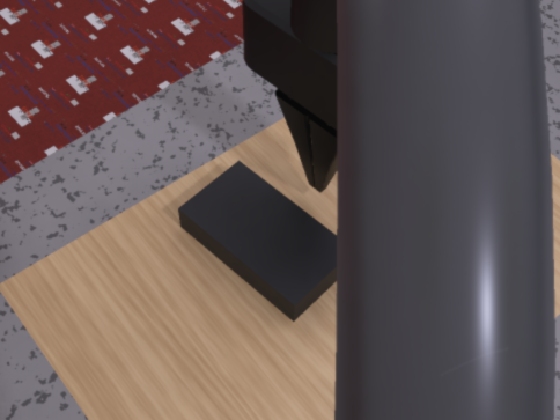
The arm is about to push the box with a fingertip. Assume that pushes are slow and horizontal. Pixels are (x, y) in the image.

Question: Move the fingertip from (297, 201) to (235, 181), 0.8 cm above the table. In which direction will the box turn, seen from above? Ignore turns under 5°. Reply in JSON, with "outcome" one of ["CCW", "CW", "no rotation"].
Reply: {"outcome": "CCW"}
